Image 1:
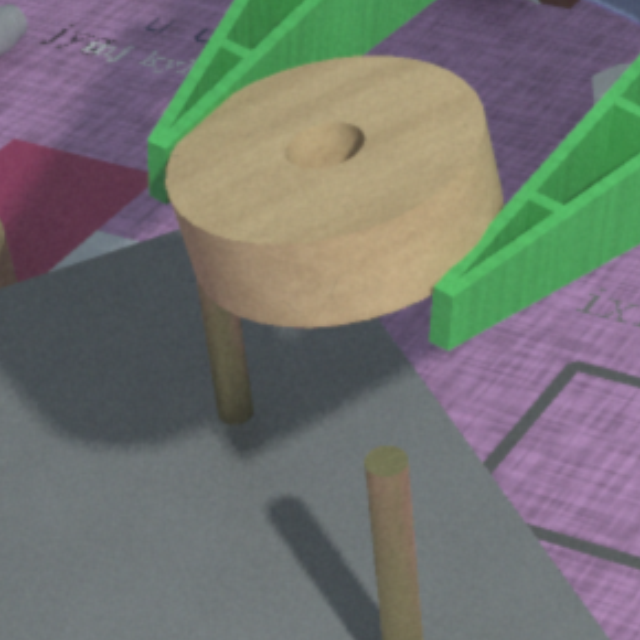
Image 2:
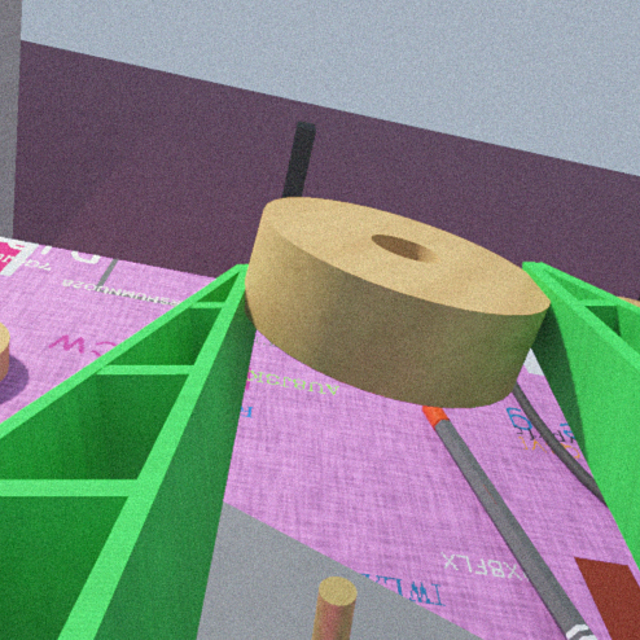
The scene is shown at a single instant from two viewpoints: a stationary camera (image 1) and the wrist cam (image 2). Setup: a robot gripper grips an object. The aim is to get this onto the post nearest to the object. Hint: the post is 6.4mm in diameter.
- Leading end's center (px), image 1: [348, 229]
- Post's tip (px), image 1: [386, 461]
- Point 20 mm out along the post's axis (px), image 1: [377, 361]
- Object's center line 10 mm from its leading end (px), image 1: [331, 166]
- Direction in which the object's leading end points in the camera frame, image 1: [0.14, 0.75, 0.65]
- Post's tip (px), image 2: [337, 590]
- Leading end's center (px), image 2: [377, 331]
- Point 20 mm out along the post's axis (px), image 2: [353, 491]
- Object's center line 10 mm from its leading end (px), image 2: [398, 269]
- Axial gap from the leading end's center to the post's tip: 46.4 mm
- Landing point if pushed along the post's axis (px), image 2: [339, 577]
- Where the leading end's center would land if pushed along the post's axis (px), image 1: [372, 473]
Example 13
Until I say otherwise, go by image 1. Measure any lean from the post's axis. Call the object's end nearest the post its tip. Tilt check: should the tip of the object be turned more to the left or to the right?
left
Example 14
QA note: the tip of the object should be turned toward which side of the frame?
Left
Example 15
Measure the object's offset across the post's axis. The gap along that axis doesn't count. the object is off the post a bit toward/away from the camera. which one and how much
toward, 2.3 mm
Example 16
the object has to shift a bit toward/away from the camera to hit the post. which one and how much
away, 2.3 mm
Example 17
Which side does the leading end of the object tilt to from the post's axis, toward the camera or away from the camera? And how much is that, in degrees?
5° toward
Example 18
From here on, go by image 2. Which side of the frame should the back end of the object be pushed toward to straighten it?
Left
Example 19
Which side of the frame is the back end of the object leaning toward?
Right
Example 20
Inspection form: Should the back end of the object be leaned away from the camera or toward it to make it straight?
The back end should be leaned 2° toward the camera.
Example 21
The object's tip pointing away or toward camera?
toward
